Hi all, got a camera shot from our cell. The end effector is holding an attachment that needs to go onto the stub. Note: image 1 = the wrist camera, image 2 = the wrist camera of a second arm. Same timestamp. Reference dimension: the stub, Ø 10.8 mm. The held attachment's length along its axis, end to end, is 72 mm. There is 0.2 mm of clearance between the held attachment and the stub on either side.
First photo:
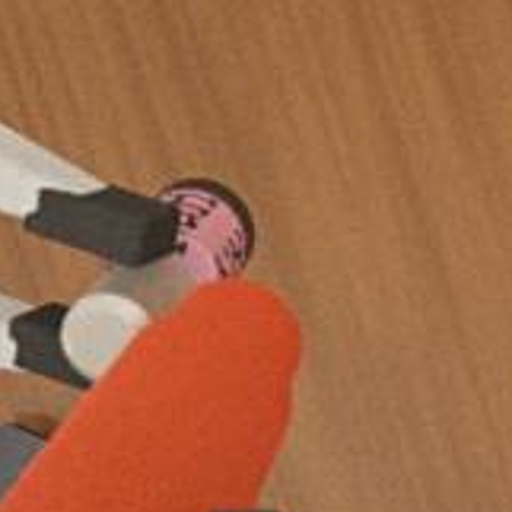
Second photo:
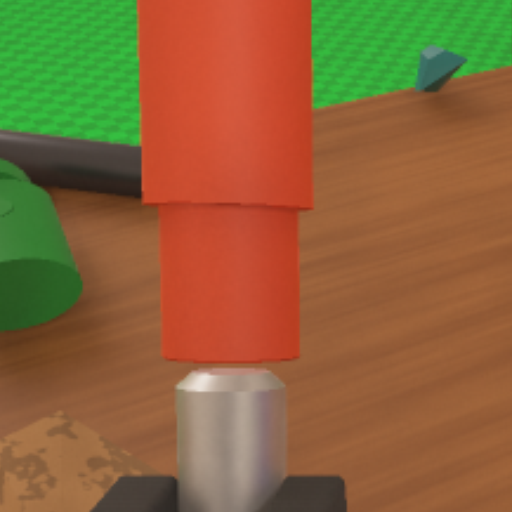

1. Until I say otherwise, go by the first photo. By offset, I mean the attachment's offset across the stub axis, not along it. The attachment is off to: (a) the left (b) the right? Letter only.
b

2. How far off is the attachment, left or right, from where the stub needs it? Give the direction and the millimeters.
14.7 mm right

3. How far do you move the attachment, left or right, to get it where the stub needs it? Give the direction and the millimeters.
14.7 mm left
